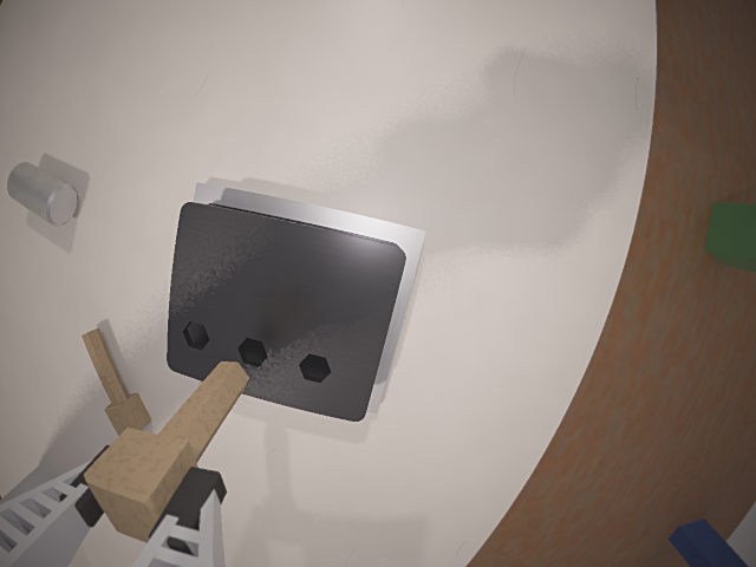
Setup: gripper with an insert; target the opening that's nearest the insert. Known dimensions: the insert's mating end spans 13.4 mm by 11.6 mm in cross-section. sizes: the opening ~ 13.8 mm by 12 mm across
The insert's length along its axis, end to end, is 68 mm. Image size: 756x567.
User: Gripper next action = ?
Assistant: Tilt the insert's tail end 3° toward the top of the picture, pivoting on its tip. Roll it 14° clockwise, as seen from its tail end. Then slide it straight in.
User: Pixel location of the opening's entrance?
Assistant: [252, 352]
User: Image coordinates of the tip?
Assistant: [232, 376]
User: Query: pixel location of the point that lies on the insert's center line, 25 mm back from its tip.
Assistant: [202, 415]
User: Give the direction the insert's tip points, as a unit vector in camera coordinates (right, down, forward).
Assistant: [0.00, -0.24, 0.97]
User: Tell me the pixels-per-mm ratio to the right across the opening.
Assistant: 2.2
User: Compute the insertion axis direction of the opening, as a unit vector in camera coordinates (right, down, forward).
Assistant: [-0.02, -0.18, 0.98]
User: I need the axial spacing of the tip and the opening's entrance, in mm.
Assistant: 23 mm
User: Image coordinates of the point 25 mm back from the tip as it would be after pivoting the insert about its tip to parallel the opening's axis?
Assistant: [202, 411]
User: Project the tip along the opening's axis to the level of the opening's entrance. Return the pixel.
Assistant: [252, 352]
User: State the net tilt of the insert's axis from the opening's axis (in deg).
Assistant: 3°
